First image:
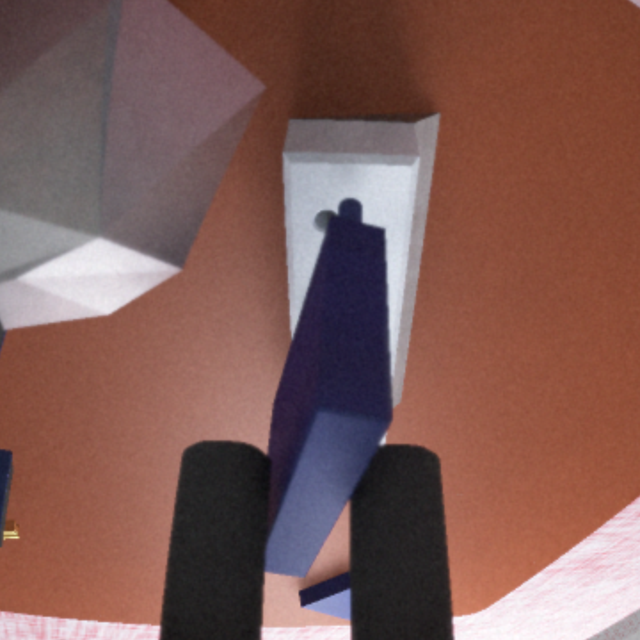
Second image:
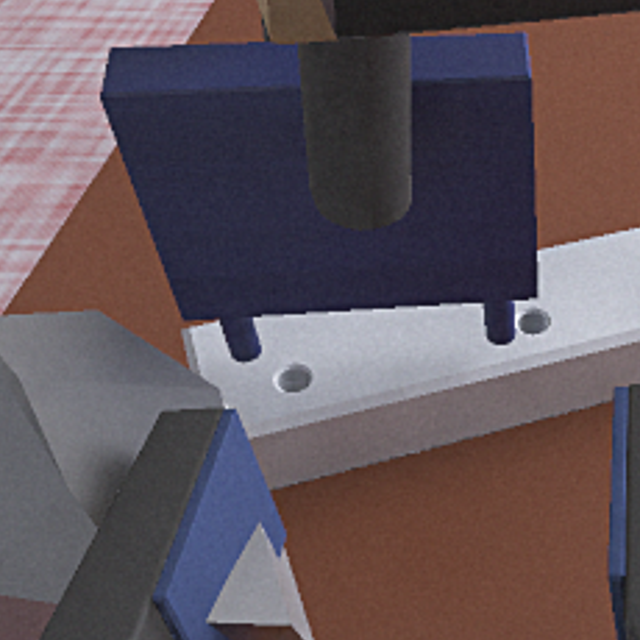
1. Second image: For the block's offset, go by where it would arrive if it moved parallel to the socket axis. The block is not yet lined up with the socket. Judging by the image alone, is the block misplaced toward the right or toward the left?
Toward the left
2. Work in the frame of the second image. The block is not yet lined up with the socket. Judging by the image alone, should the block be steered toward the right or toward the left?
Toward the right
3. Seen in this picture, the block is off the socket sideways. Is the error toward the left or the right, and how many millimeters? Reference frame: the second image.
Toward the left, 6 mm
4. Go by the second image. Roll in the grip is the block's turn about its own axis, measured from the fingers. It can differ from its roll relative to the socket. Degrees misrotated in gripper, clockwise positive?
+14°
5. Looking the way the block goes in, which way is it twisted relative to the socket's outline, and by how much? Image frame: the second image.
Clockwise, 14°
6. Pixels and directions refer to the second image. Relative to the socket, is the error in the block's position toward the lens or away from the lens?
Toward the lens
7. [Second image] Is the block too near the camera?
Yes
